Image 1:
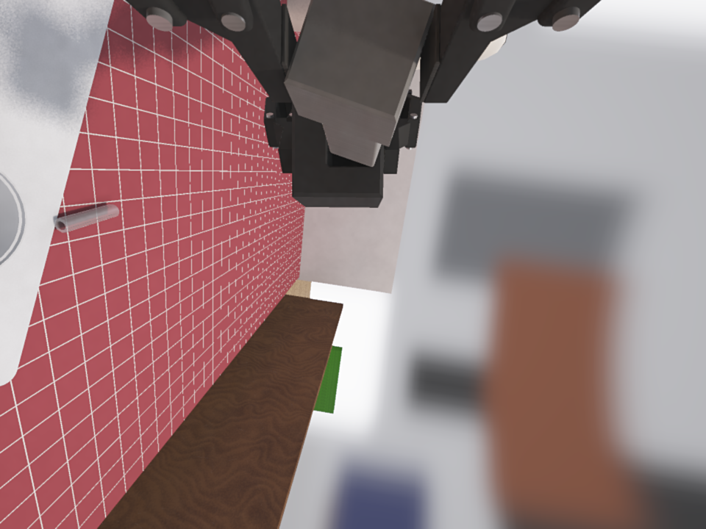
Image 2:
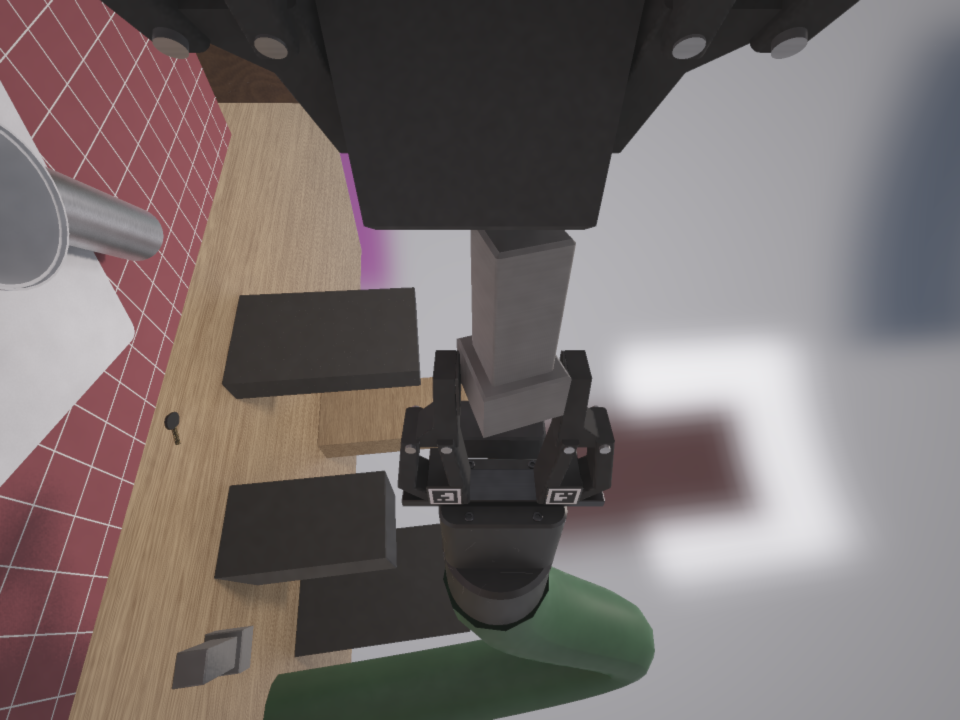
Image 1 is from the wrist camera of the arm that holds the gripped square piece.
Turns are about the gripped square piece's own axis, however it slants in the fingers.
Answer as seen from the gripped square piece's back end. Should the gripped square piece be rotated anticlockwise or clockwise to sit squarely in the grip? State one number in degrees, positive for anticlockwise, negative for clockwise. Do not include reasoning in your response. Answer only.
+19
